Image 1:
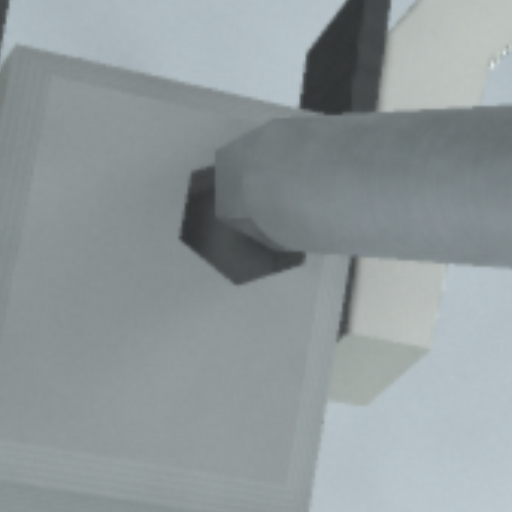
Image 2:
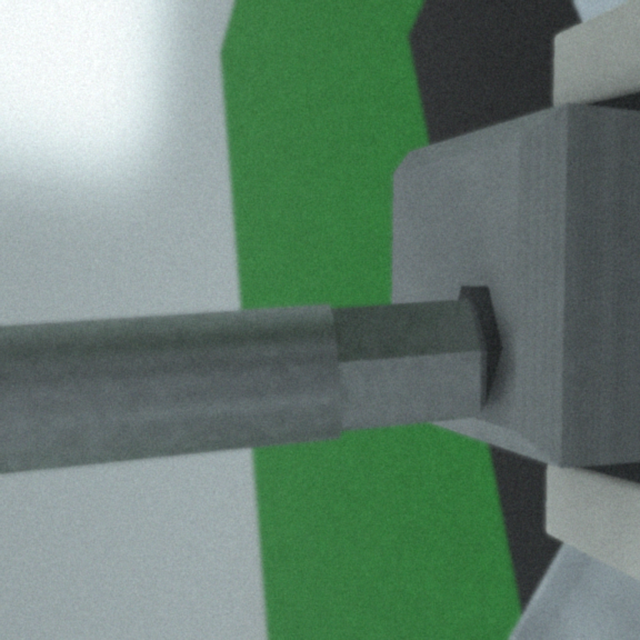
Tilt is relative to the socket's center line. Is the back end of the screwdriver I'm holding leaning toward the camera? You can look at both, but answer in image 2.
No.
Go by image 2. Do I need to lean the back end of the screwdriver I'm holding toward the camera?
Yes.
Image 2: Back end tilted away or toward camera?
away
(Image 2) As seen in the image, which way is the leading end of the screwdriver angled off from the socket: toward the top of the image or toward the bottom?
top
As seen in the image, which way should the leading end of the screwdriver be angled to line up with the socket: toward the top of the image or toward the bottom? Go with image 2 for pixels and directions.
bottom
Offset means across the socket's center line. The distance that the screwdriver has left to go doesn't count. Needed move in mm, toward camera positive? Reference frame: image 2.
-2 mm
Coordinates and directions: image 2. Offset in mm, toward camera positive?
2 mm
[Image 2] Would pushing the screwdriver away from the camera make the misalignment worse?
No
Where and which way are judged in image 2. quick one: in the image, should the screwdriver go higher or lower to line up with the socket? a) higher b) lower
a
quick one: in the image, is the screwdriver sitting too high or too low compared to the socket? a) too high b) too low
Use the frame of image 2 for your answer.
b
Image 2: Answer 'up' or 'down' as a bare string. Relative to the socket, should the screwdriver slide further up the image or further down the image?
up
